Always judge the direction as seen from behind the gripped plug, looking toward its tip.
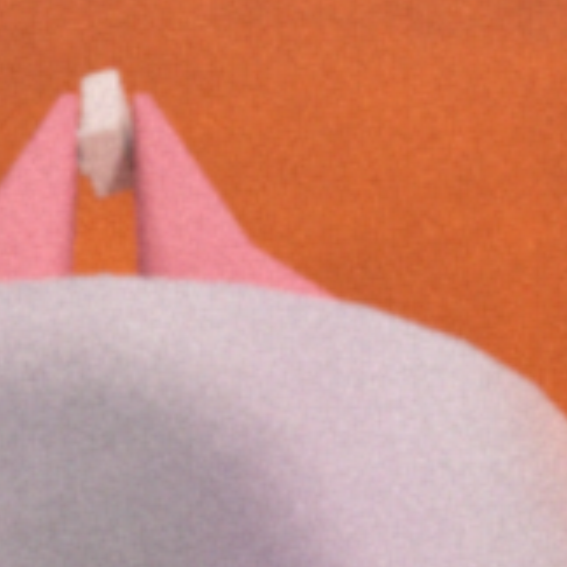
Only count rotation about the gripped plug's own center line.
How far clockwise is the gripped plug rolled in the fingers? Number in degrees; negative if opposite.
-16.7
